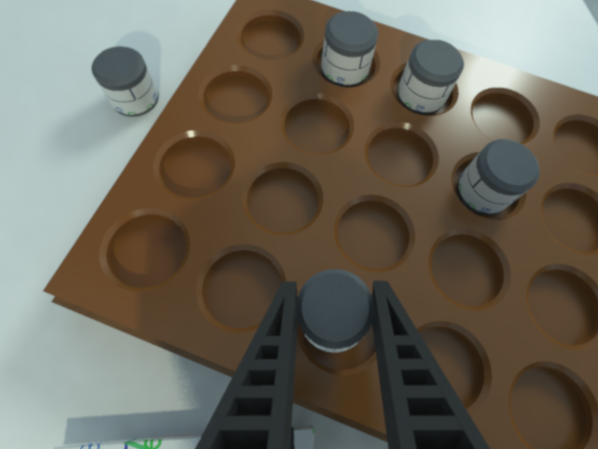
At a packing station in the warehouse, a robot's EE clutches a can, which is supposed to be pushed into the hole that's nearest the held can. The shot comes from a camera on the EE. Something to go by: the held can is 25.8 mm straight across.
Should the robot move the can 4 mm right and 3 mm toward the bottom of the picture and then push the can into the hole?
Not yet. Tilt the can's tail end 5° right, pivoting on its leading end. Then make that move, and push it straight in.
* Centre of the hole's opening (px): (341, 326)
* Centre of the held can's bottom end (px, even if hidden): (333, 318)
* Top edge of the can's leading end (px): (333, 290)
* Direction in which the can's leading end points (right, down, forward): [0.03, 0.36, 0.93]
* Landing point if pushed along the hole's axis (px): (332, 319)
